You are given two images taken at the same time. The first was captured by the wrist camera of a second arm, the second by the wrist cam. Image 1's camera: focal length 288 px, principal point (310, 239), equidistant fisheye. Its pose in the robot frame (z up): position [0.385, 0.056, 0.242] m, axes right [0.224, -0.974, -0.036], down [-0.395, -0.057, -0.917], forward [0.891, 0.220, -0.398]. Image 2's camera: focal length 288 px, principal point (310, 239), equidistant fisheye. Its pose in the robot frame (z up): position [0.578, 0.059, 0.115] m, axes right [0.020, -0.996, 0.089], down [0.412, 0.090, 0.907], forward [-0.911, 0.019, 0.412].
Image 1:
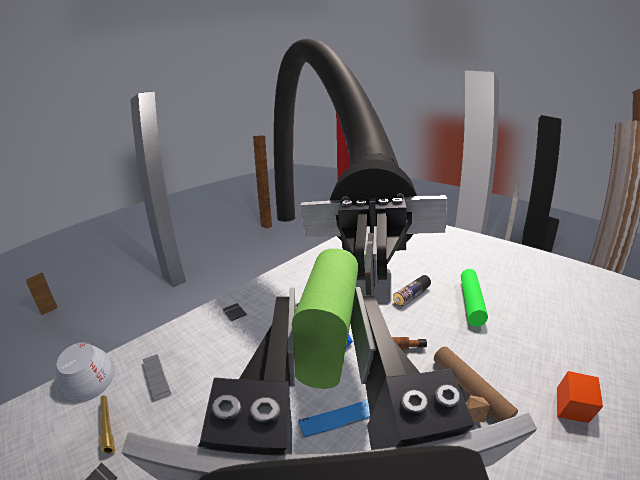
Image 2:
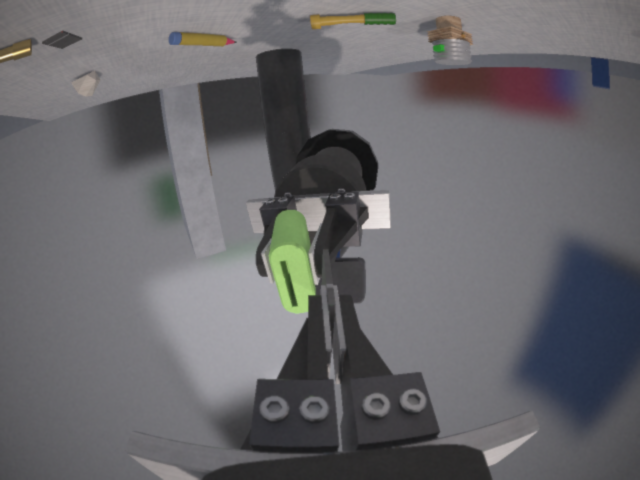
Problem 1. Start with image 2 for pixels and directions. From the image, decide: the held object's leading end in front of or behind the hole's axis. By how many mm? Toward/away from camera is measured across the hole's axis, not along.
5.6 mm in front
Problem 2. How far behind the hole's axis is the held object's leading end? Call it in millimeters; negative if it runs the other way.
-5.6
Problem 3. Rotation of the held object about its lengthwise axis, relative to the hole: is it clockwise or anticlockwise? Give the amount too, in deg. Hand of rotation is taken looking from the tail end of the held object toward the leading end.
10° clockwise
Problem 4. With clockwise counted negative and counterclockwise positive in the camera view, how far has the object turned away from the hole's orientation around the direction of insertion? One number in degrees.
-10°
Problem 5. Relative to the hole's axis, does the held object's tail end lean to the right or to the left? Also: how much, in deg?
0°
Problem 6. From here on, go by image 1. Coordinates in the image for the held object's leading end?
(368, 298)
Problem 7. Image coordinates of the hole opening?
(329, 286)
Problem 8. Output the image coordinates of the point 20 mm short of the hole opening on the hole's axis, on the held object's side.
(337, 259)
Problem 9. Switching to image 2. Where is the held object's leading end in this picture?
(324, 274)
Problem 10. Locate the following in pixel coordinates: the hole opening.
(289, 285)
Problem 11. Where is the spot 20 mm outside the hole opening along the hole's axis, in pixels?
(287, 318)
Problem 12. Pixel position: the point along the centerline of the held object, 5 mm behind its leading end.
(325, 281)
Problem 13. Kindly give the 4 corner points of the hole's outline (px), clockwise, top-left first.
(279, 261), (286, 260), (297, 306), (291, 306)
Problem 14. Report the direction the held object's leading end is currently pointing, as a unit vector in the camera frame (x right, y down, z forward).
[-0.02, -0.49, 0.87]
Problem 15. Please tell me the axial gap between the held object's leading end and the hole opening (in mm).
0.4
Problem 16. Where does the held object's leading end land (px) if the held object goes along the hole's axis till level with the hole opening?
(324, 273)
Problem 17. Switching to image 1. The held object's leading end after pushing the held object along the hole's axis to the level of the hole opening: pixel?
(368, 298)
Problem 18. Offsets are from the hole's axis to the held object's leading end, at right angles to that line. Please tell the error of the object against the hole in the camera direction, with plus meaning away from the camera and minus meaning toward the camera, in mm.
+2.7 mm
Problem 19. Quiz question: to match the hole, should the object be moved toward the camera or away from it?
Toward it
